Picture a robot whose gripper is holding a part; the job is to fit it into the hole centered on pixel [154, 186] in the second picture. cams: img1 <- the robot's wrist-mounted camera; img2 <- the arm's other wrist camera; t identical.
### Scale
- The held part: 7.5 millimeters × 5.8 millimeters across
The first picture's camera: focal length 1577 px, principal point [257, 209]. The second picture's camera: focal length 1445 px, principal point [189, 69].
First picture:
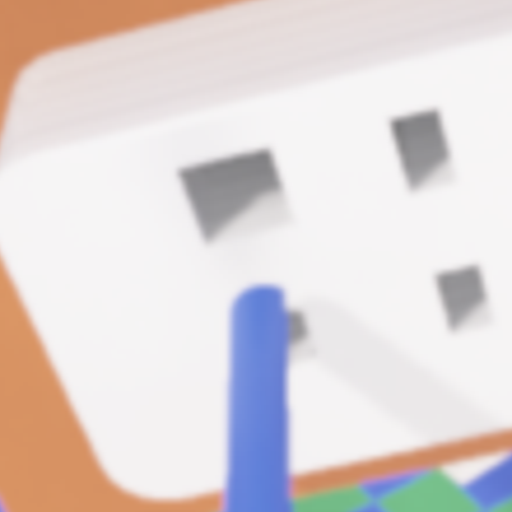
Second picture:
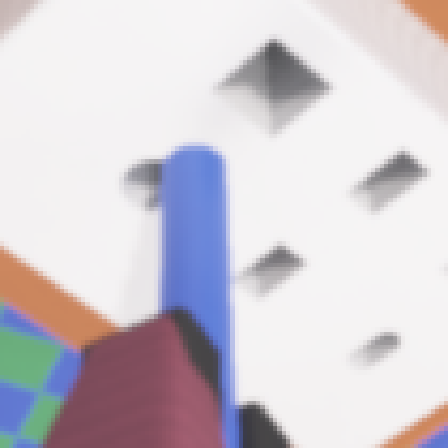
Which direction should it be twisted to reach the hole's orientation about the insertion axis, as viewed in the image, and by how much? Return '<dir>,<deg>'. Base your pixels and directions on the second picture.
counterclockwise,16
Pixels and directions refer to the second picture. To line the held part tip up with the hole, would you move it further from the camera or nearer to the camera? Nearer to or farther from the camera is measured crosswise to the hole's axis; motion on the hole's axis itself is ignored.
further
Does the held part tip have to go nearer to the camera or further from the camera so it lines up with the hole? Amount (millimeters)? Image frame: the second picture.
5.6 mm further
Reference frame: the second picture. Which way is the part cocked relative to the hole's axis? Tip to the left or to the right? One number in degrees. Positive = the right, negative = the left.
0
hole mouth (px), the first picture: [288, 339]
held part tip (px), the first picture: [265, 312]
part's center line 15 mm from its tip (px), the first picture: [266, 412]
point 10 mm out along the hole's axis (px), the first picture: [290, 402]
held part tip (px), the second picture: [195, 170]
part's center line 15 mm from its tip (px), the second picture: [195, 263]
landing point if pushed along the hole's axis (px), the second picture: [195, 148]
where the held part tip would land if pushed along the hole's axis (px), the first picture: [265, 288]
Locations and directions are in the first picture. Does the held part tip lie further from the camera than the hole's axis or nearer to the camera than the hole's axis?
nearer
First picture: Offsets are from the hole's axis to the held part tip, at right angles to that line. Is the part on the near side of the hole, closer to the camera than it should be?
Yes
